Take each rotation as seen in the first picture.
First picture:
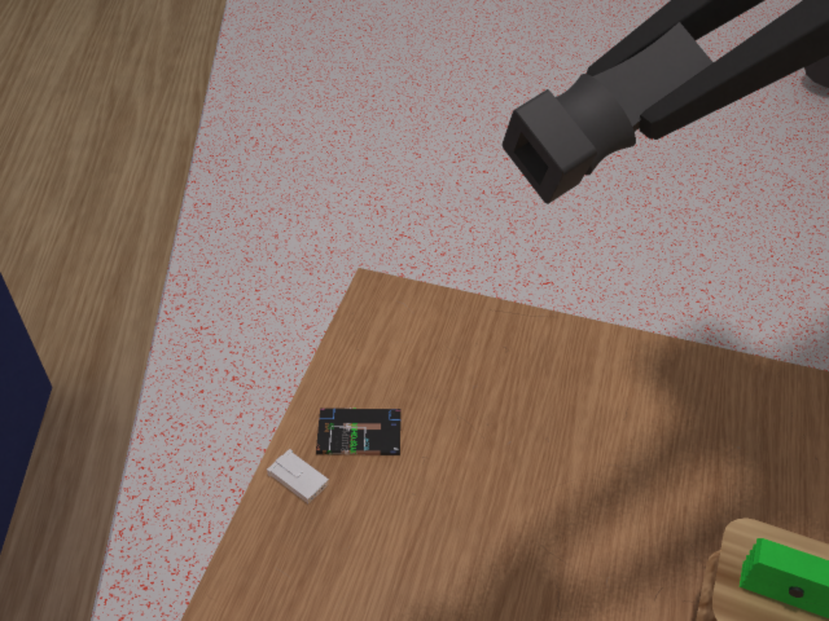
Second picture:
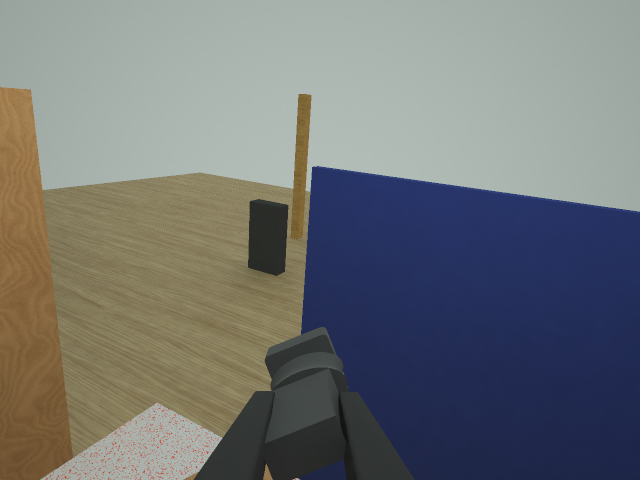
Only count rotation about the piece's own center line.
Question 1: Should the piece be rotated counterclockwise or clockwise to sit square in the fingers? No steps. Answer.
counterclockwise
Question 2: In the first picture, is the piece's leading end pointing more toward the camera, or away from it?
toward
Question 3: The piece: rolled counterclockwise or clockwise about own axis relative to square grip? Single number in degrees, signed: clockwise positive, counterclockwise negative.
+23
